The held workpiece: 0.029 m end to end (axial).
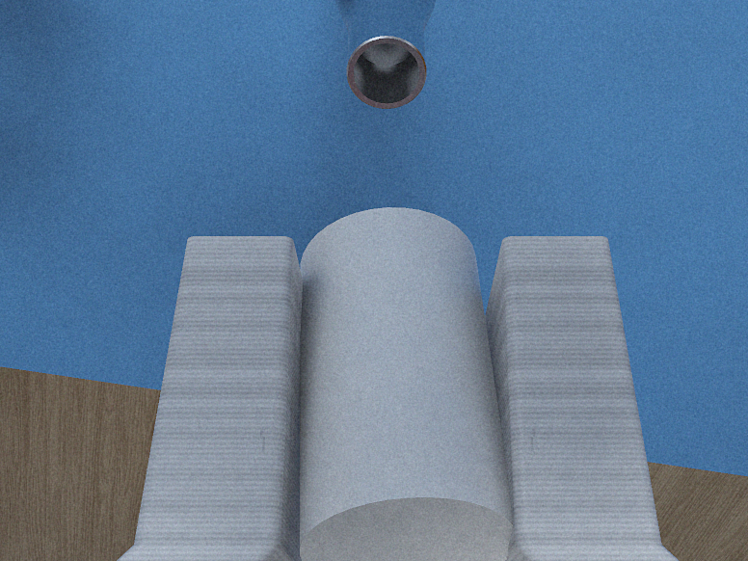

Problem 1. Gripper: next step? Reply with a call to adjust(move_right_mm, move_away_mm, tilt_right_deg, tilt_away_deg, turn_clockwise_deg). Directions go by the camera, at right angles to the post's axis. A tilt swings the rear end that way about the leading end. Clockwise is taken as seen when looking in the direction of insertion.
adjust(0.1, 1.0, -3, -10, 0)
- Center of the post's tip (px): [386, 74]
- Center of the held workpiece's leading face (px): [388, 267]
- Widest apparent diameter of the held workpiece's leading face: 175 px
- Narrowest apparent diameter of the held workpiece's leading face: 115 px
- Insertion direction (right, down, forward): [-0.01, -0.66, 0.75]
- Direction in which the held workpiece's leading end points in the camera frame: [-0.06, -0.78, 0.62]
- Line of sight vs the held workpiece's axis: 49.0 deg
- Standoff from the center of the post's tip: 41 mm
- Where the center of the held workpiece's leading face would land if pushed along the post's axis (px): [386, 66]
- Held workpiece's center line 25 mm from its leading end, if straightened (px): [390, 472]
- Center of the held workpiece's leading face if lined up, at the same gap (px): [388, 275]
